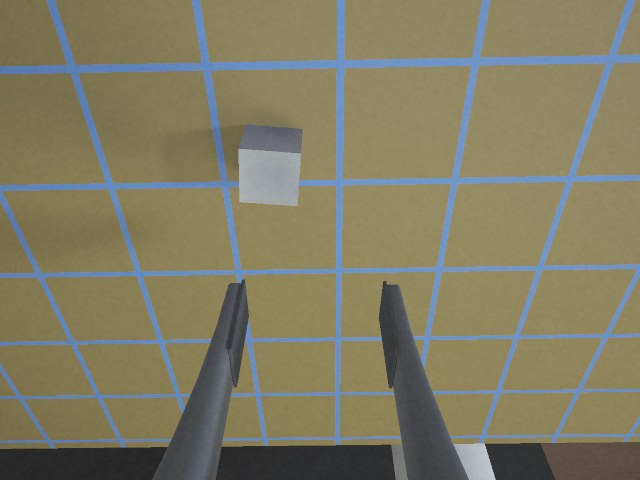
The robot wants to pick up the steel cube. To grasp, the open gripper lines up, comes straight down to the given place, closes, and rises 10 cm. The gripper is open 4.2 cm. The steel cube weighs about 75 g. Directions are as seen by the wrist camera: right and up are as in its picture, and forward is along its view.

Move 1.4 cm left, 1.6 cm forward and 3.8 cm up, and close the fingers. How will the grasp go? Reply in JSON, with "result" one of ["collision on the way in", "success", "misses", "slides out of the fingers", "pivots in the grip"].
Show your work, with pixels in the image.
Open fingertips: (213, 182) and (334, 183)
Their height above the table: 2.4 cm
Way in: clear.
Between the pads: nothing. They close 0.3 cm short of it.
Answer: {"result": "misses"}
